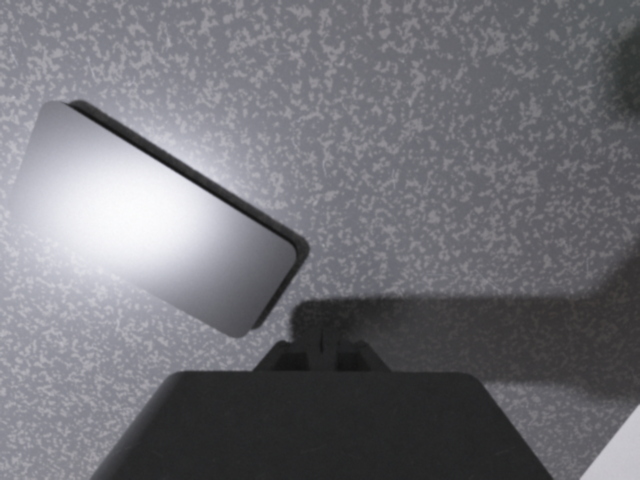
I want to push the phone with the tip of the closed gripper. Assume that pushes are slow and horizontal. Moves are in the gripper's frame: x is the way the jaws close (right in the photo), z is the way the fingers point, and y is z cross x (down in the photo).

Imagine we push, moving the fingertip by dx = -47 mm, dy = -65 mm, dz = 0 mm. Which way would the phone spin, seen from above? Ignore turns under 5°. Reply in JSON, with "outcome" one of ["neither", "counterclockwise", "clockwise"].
{"outcome": "counterclockwise"}
